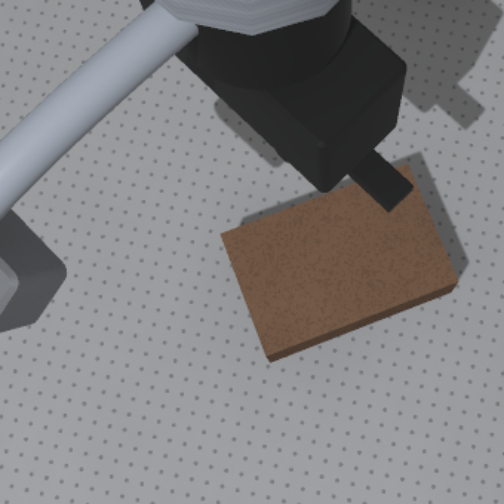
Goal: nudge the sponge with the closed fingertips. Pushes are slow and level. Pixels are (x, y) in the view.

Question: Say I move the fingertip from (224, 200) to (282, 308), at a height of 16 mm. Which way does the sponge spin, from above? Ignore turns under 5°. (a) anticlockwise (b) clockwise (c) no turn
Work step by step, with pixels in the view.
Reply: In the view, it goes mostly down.
The center of mass is at (338, 263).
The push's line passes left of the center of mass.
Pushing down, left of the center of mass, turns it counterclockwise.
Answer: a
